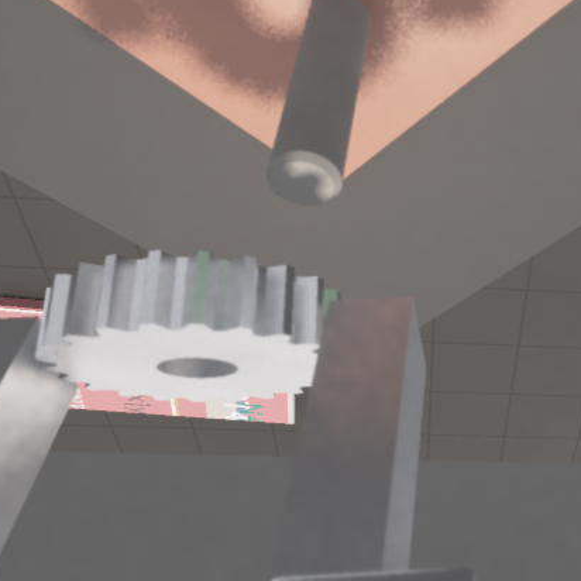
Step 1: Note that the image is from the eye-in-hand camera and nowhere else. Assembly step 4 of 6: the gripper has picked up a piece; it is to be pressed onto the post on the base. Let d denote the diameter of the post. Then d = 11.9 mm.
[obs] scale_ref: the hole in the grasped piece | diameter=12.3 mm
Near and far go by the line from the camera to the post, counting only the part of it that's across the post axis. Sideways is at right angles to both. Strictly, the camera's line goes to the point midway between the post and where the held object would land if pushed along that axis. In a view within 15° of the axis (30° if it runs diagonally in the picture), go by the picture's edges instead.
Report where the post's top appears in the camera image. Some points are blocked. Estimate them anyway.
x=303, y=184
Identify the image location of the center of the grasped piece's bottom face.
x=203, y=303
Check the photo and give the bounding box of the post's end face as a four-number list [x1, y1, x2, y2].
[272, 161, 333, 205]
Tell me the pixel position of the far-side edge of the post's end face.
x=297, y=204
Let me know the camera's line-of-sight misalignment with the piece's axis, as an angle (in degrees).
71
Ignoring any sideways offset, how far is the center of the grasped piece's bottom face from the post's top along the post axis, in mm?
9.7 mm
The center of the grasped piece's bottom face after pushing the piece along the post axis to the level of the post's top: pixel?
x=216, y=260
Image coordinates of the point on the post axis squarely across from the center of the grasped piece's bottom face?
x=293, y=227
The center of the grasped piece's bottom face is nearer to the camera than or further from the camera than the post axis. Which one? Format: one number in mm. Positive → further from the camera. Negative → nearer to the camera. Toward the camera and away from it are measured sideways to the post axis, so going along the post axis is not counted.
22.9
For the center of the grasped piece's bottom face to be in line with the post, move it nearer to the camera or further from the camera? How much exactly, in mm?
22.9 mm nearer
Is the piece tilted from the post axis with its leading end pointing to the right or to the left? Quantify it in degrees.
9° left
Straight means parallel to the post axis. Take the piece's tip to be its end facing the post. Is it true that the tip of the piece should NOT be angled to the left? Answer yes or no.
yes
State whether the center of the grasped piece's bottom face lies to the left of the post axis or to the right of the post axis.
left
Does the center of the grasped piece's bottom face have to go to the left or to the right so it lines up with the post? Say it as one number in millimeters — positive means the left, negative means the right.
-10.3
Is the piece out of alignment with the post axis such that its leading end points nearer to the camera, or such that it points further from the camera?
nearer
